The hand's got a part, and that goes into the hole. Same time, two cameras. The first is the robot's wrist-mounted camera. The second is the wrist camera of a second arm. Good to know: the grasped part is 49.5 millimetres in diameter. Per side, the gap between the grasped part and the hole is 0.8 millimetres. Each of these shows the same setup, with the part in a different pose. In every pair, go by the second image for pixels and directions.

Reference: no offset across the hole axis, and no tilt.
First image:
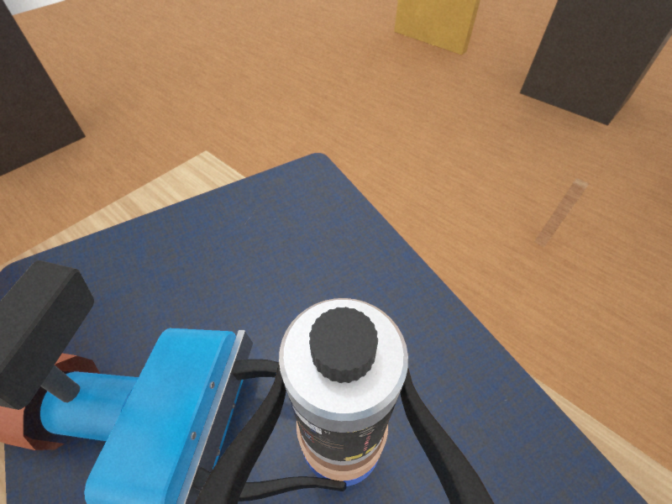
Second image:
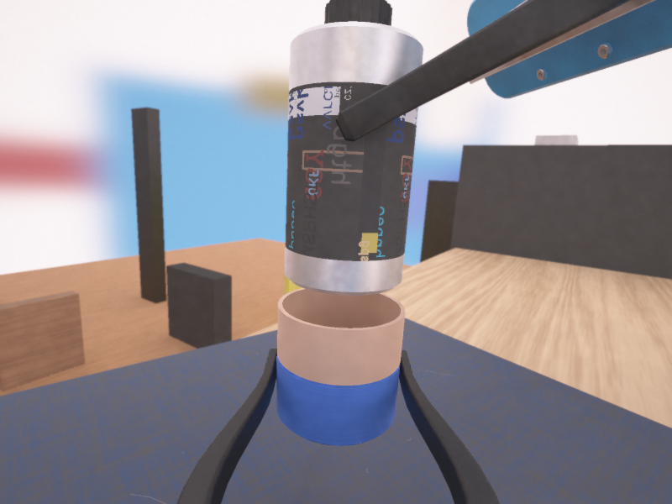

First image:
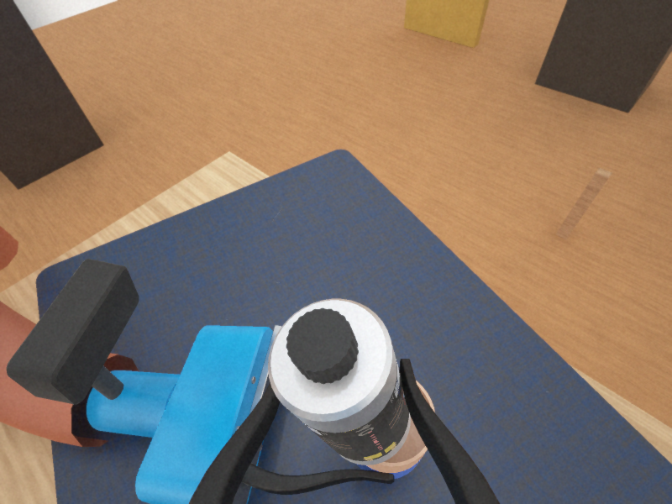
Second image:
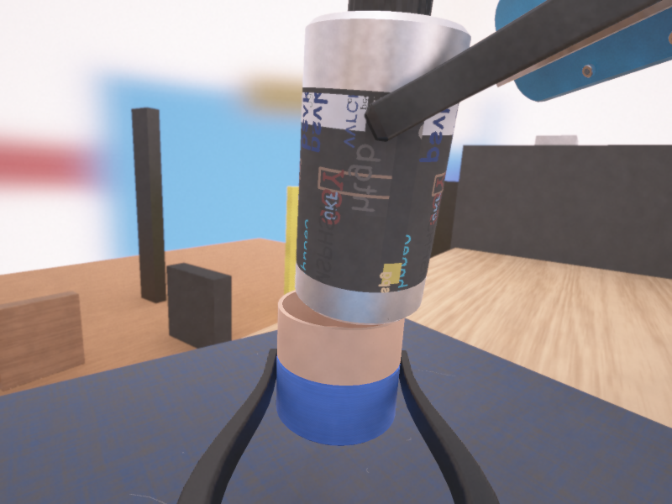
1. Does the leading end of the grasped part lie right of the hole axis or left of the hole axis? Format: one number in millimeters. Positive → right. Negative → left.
6
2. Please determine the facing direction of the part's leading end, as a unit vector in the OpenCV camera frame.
[-0.07, 0.92, 0.39]

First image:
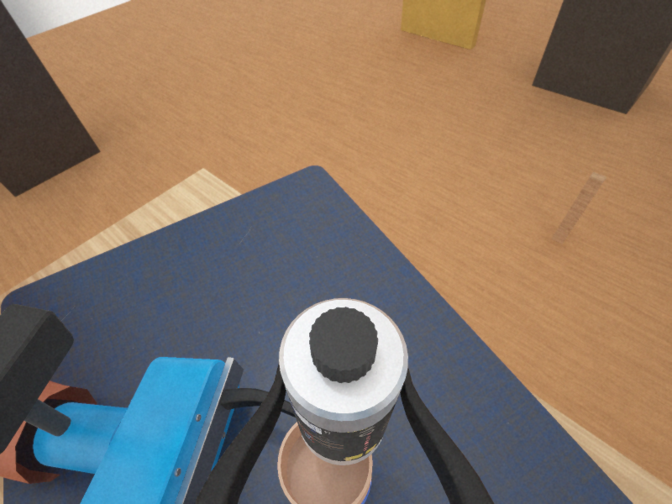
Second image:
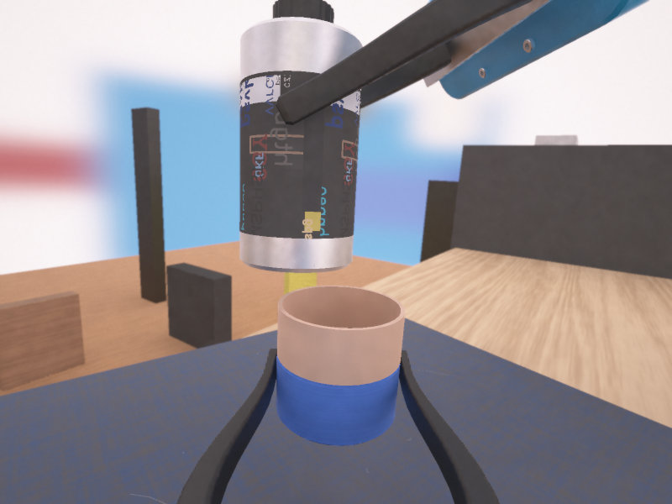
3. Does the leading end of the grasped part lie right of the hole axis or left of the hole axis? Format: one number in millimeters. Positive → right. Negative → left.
-21
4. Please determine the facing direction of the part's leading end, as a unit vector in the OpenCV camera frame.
[-0.04, 0.99, 0.16]

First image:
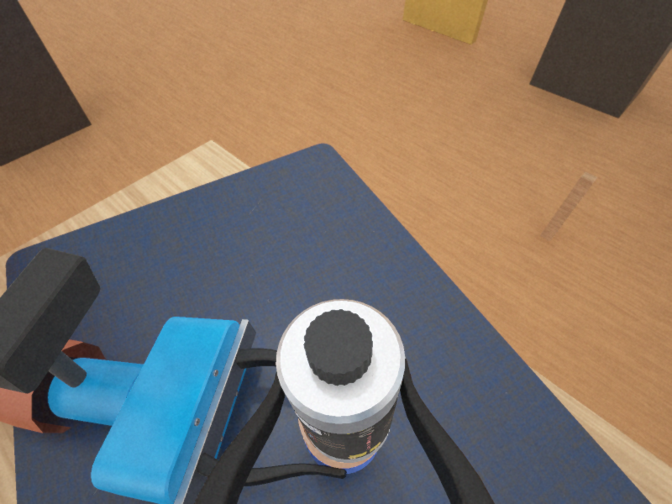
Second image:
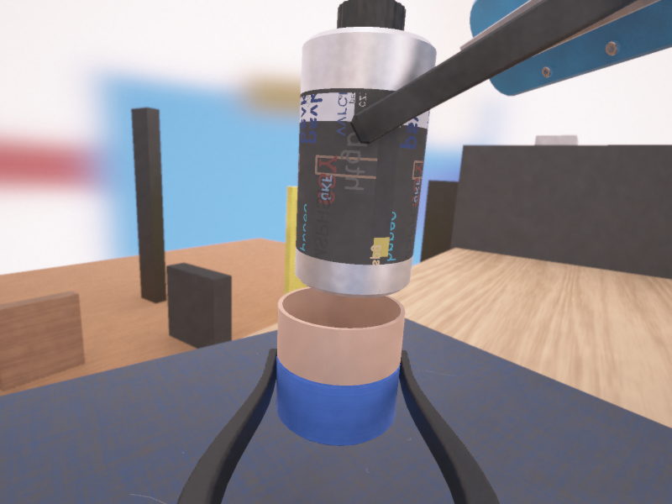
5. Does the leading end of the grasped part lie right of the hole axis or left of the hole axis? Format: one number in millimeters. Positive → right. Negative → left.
4
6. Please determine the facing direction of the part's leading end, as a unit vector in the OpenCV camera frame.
[-0.05, 0.96, 0.27]

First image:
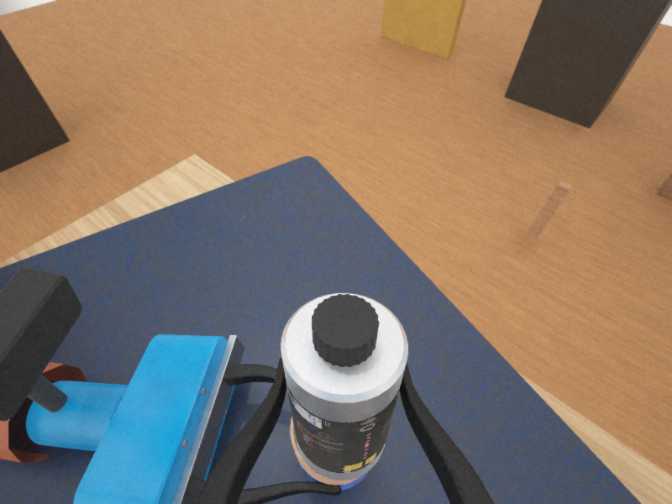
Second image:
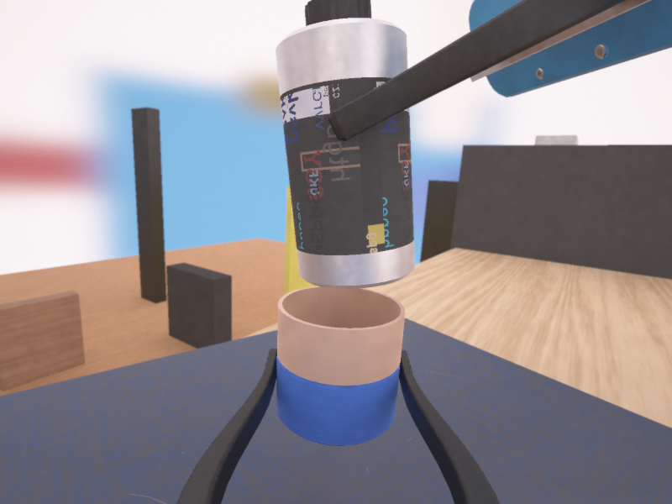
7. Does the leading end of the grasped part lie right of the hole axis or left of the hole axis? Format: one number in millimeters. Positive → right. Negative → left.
6
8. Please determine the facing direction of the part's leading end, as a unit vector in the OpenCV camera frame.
[0.09, 0.97, 0.23]
